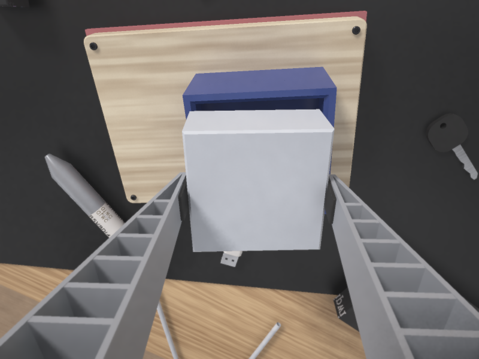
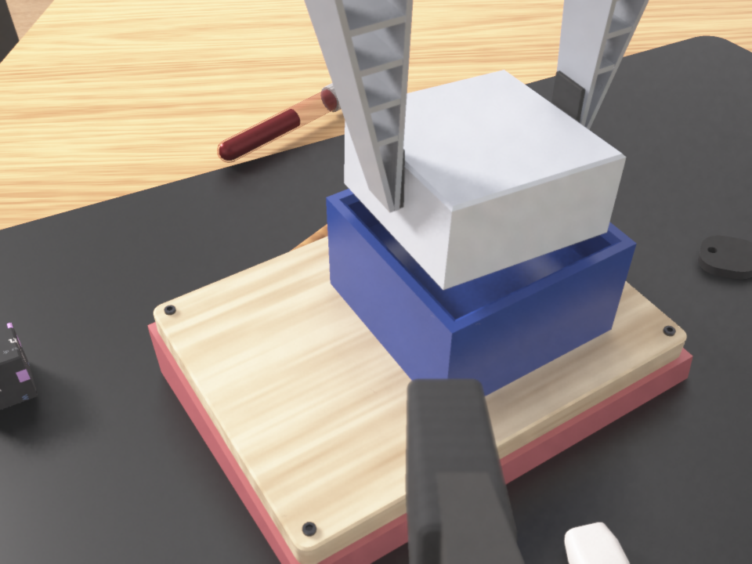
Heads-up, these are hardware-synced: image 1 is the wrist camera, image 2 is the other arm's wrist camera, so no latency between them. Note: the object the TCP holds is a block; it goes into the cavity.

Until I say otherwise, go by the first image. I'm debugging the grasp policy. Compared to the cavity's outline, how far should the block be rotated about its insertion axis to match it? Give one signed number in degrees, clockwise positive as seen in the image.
-3°

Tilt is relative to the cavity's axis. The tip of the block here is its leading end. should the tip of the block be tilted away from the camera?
no

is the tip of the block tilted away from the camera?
yes

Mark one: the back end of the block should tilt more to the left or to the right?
left

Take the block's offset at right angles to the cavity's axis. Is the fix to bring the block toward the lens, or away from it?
Toward the lens, 1.0 mm.

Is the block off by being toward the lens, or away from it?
Away from the lens, 1.0 mm.

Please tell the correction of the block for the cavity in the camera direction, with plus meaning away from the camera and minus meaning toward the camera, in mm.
-1.0 mm

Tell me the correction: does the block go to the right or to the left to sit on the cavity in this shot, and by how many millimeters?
To the right, 3.4 millimeters

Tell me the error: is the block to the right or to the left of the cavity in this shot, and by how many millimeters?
To the left, 3.4 millimeters

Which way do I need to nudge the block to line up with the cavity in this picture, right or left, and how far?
Right, 3.4 mm
